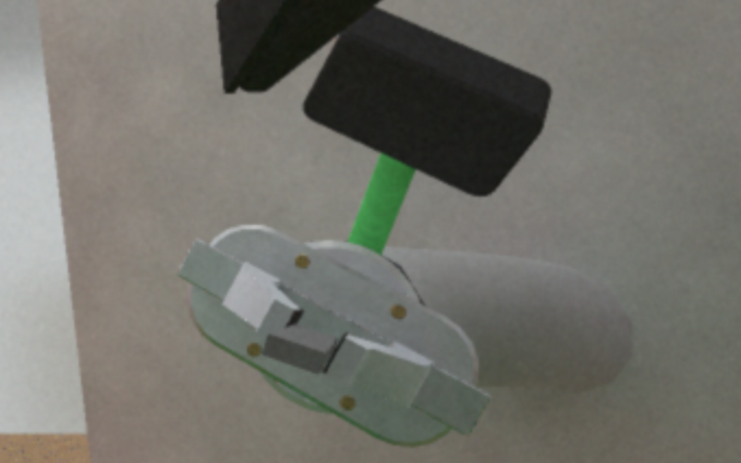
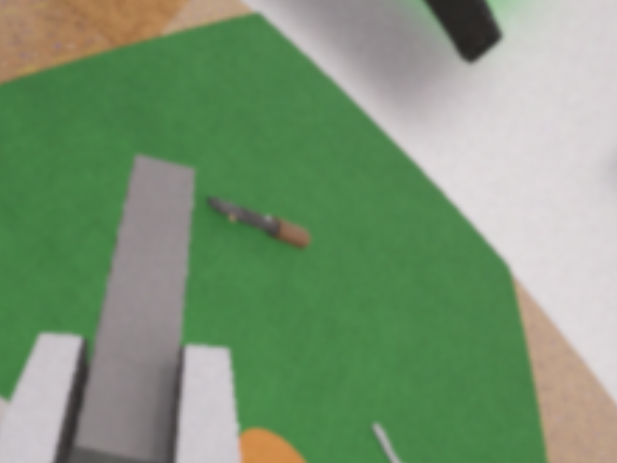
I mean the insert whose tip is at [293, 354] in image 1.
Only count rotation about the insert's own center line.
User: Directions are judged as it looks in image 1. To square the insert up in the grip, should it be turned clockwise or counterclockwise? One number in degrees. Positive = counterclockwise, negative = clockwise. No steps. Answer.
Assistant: -11
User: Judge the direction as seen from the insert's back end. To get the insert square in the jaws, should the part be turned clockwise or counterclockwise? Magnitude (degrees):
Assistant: 11° counterclockwise
